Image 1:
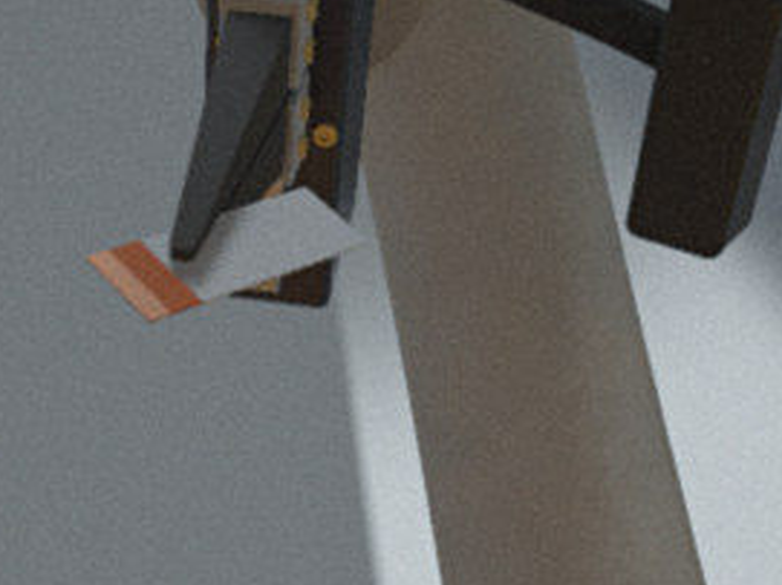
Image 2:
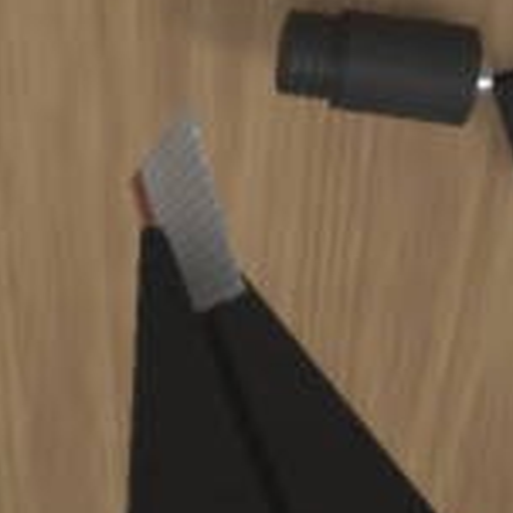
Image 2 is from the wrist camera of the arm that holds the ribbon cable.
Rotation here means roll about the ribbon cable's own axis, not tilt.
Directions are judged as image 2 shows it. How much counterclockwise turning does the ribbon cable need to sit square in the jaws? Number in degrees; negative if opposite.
-12

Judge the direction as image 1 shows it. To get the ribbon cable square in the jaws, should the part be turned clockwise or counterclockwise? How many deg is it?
12° counterclockwise

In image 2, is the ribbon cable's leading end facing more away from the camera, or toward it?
Away

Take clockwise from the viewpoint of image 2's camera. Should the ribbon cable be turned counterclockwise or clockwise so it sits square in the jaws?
Clockwise
